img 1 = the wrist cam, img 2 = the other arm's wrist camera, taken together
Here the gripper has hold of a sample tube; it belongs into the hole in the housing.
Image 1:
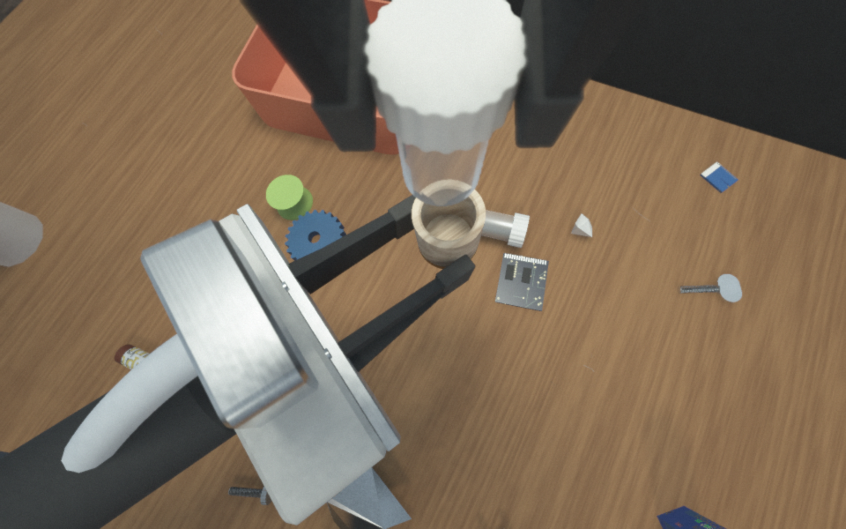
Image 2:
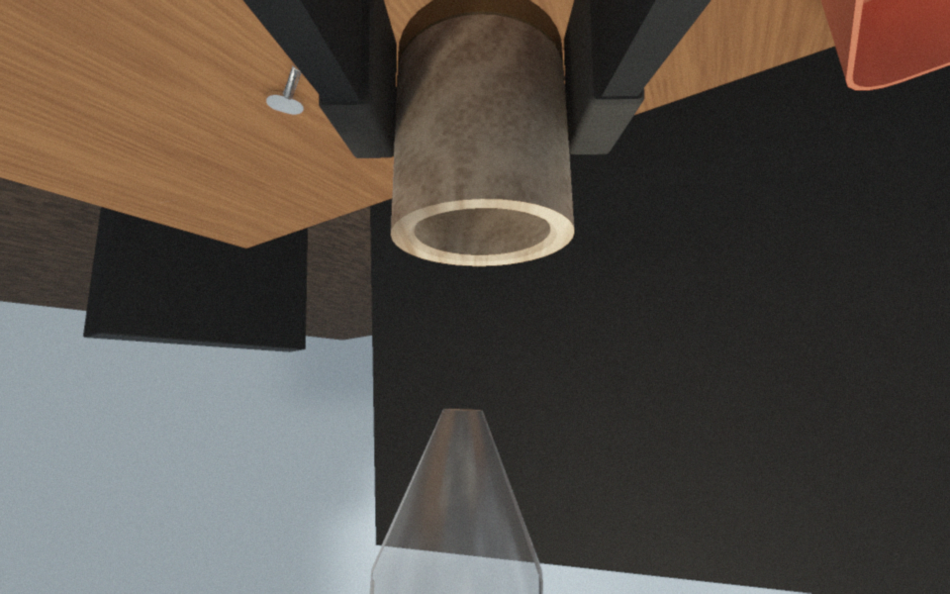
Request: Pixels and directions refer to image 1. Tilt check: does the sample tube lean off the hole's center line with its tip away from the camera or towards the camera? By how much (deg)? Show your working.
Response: If it were straight, the sample tube would be seen about 25° from end-on
It's seen about 23° from end-on
Its tail end leans 25 - 23 = 2° towards the camera, so its tip points away from the camera
Final answer: away, 2°
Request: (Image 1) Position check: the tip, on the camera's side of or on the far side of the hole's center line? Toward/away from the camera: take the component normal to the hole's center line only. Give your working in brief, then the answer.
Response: Image 1: tip at [440, 197], hole at [448, 213]
Image 2: tip at [462, 409], hole at [482, 239]
Let g be the gap along the axis, d the offset away from image 1's camera, and s the offset to the right in image 1
s ≈ -2.9 mm
In image 1 it looks 5.1 mm out along the axis: 0.38 g + 0.92 d + 0.02 s = 5.1
In image 2 it looks 24.0 mm out along the axis: 0.94 g + 0.21 d + 0.28 s = 24.0
Solving: g = 27.7 mm, d = -5.8 mm
Final answer: camera's side
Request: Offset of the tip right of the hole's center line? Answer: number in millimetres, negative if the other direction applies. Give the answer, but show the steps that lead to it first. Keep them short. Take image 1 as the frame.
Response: Tip at [440, 197], hole at [448, 213]
Gap along the axis ≈ 27.8 mm
Pushed straight in, it lands at [441, 226]
Its miss has a component of 7.2 px left
Scale that way ≈ 2.44 px/mm
Offset = 7.2 / 2.44 = 3.0 mm
Final answer: -3.0
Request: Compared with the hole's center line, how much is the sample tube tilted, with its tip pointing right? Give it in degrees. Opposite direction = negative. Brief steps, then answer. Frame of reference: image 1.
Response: Tip at [440, 197]
50 mm back along its center line: [443, 104]
If it were straight, that would be at [437, 98]
The difference has a component of 6.1 px right
At about 4.7 px/mm, that's 6.1 / 4.7 = 1.3 mm
Its tail end leans asin(1.3 / 50) = 1° that way, so its tip points left
Final answer: -1
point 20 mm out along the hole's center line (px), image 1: [448, 191]
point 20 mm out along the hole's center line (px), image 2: [483, 357]
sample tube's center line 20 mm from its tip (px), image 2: [457, 566]
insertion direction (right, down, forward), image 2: [-0.01, -0.97, 0.22]
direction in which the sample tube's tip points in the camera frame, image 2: [0.03, -0.98, 0.22]
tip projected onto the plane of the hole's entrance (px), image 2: [462, 226]
